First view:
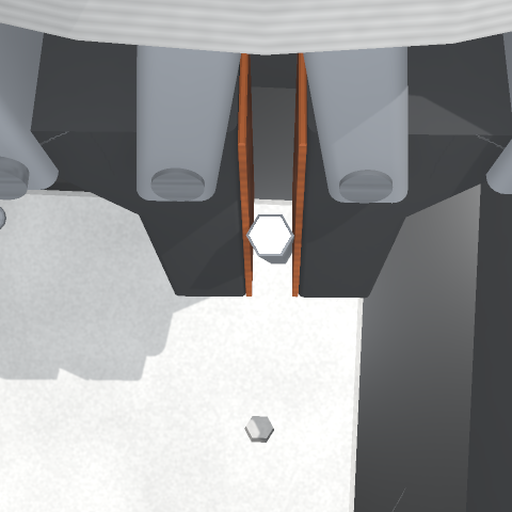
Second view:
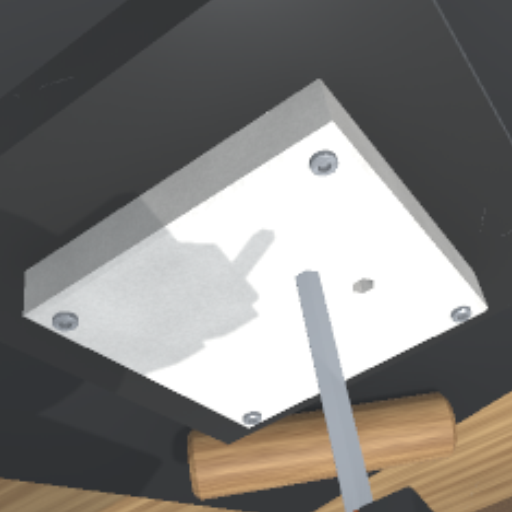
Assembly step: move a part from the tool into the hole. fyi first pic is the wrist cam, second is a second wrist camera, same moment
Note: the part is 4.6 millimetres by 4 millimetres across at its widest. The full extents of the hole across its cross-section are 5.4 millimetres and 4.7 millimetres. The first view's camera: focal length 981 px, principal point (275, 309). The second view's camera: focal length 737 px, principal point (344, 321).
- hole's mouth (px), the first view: (259, 429)
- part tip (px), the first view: (278, 251)
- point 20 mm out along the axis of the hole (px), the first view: (257, 445)
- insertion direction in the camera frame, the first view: [0.00, -0.01, 1.00]
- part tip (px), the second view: (307, 277)
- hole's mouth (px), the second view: (363, 285)
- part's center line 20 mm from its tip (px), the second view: (330, 379)
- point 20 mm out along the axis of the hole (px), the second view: (385, 363)
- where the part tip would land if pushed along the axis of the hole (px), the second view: (290, 204)
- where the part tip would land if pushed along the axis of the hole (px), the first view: (278, 256)
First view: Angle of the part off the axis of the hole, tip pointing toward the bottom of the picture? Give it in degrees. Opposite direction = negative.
-1.4
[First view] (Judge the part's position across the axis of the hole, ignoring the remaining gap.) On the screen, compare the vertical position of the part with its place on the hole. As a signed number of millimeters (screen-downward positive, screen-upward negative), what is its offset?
-31 mm
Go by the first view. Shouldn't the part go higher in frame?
No
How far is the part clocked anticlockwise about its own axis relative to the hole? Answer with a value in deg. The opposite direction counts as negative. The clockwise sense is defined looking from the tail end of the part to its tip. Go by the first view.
1.9
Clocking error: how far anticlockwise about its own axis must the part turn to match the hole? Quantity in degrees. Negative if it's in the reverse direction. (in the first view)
-1.9
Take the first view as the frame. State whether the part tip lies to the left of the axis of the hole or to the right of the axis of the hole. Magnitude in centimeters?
0.3 cm right
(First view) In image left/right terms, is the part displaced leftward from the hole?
No
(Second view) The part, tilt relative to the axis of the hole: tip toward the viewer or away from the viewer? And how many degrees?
1.6° toward
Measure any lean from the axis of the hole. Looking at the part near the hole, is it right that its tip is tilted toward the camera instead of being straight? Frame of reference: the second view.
Yes
